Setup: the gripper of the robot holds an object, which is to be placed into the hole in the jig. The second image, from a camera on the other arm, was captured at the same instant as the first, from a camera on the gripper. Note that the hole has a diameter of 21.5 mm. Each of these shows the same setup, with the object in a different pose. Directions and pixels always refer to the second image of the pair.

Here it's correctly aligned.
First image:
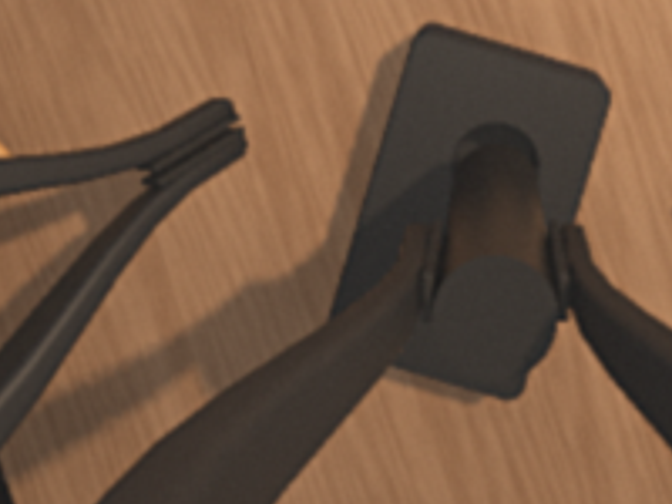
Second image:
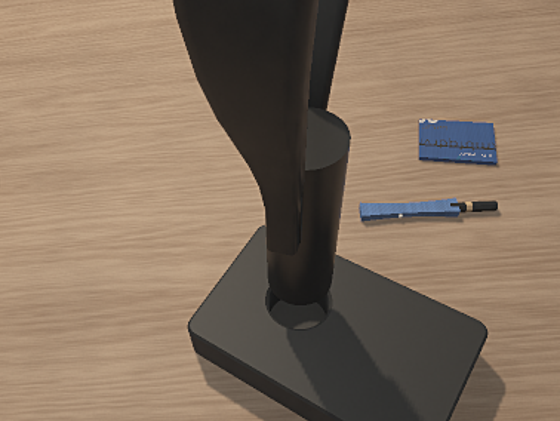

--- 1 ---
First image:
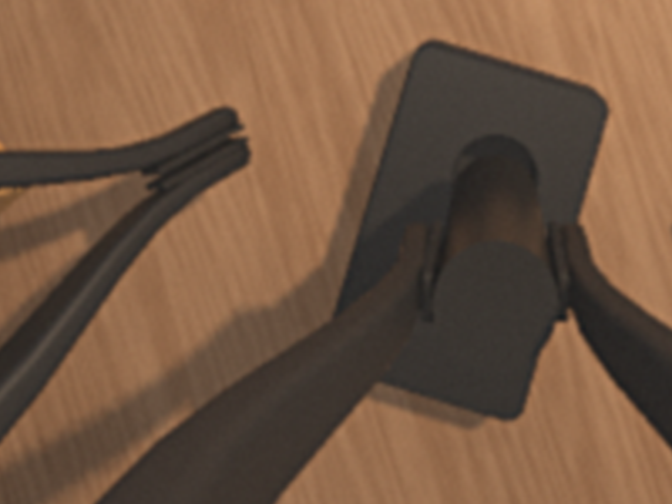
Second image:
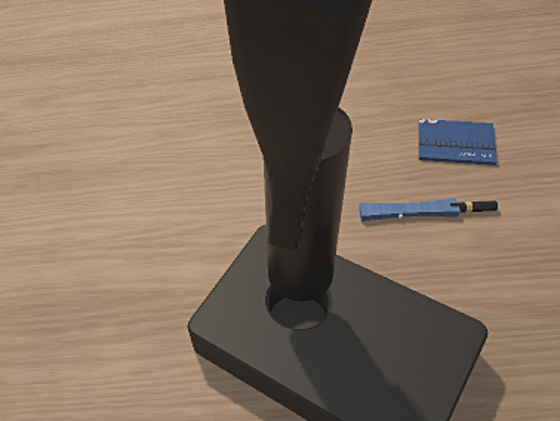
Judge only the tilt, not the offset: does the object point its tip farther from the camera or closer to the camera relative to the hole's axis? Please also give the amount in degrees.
0°

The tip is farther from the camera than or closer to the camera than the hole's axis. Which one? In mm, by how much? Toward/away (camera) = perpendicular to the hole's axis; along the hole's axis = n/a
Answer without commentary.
0 mm

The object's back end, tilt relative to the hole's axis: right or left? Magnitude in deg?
0°
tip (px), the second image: [300, 273]
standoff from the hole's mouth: 18 mm

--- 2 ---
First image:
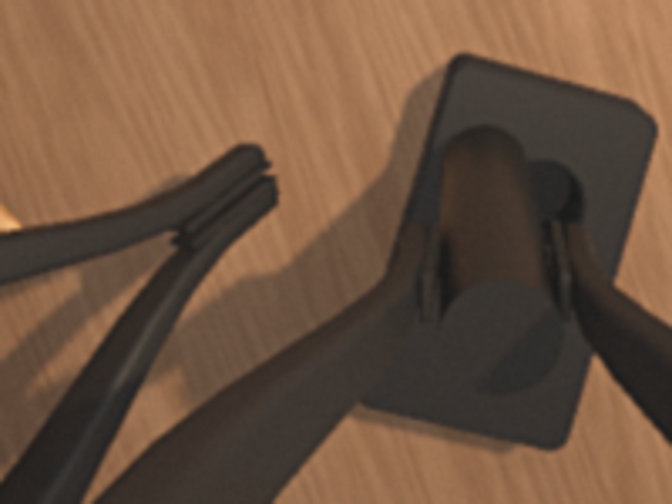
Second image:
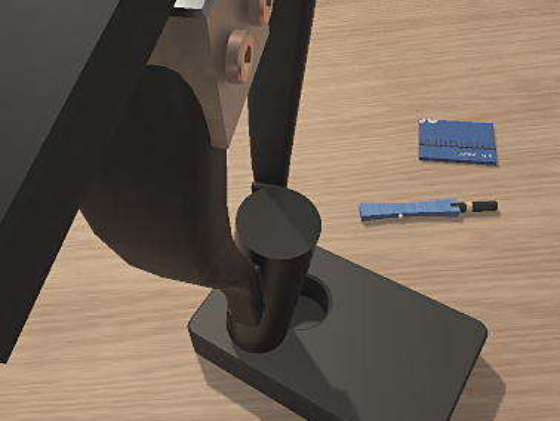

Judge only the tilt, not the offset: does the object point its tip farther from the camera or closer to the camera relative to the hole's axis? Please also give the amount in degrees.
farther, 4°

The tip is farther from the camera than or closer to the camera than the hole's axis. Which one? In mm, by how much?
closer, 11 mm

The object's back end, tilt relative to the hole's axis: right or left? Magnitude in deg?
right, 7°
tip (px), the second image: [256, 323]
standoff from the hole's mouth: 3 mm

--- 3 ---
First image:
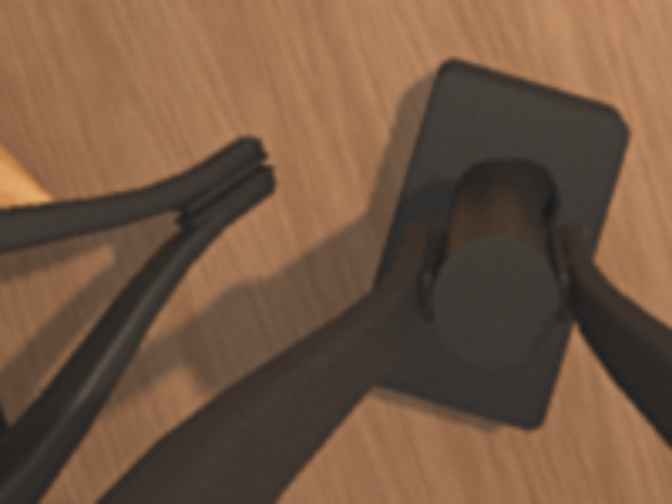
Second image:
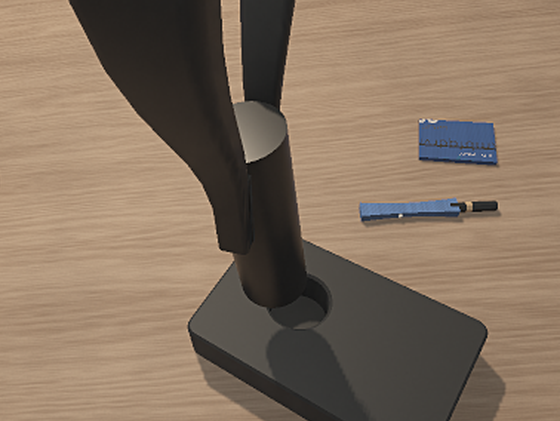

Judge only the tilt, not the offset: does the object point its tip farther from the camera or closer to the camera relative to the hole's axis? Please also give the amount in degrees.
closer, 1°

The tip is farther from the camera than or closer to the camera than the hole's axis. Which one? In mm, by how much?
closer, 4 mm

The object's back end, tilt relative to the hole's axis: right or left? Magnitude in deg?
left, 6°
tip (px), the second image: [274, 279]
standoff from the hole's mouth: 21 mm
